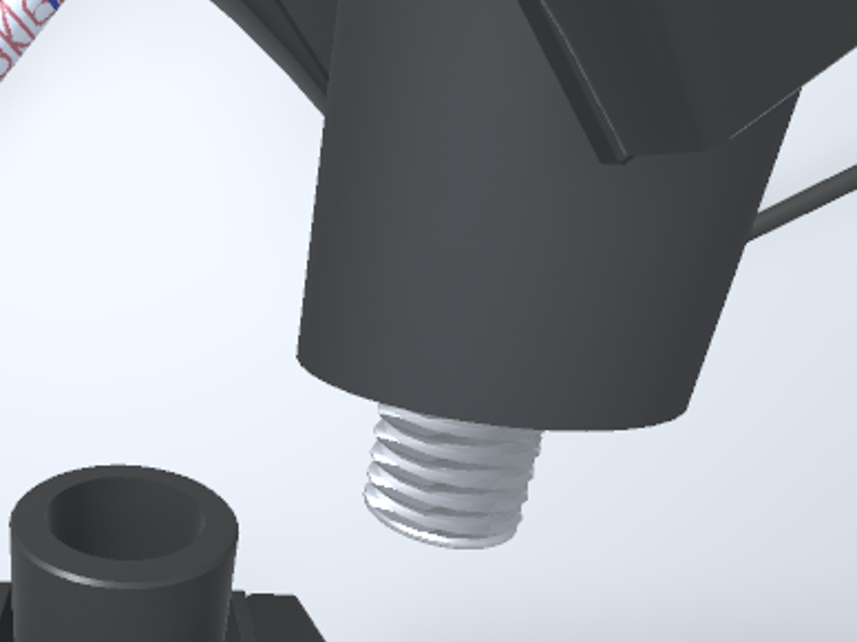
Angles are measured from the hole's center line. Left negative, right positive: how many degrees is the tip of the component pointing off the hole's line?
3°
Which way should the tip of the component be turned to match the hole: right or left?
Left
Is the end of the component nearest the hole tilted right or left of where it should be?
right
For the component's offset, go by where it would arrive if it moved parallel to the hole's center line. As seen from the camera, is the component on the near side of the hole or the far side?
far
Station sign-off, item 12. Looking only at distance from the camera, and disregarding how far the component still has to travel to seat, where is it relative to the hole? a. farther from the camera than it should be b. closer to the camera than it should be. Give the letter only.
a
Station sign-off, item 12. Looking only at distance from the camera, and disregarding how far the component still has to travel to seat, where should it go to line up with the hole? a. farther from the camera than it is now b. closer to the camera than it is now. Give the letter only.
b
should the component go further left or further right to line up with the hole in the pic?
further left
